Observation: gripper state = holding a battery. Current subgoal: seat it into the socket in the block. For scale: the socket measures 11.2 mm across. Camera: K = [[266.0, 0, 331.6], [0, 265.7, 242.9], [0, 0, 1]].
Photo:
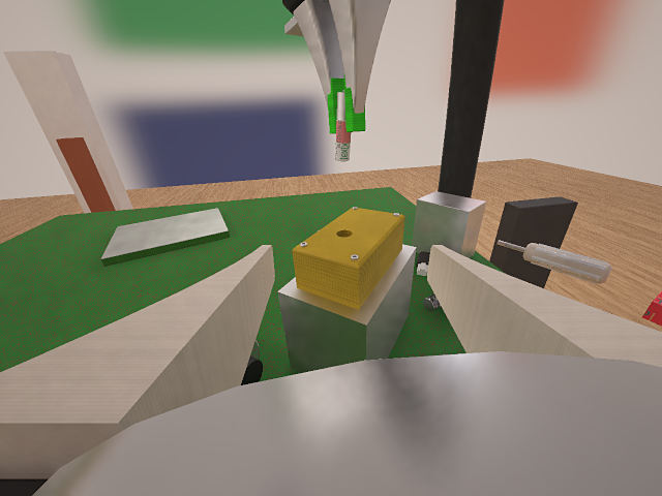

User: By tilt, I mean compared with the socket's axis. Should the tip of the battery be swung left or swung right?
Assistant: It should be swung right.
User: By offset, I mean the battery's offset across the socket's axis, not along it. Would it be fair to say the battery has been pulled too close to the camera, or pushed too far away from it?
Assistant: pushed
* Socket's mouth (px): (344, 233)
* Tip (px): (342, 160)
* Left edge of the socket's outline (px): (336, 233)
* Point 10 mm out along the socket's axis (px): (344, 220)
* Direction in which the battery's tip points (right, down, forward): [-0.03, 0.87, 0.49]
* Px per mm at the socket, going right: 1.5
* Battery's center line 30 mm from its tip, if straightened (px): (341, 115)
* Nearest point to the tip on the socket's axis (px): (342, 171)
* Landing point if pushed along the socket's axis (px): (343, 213)
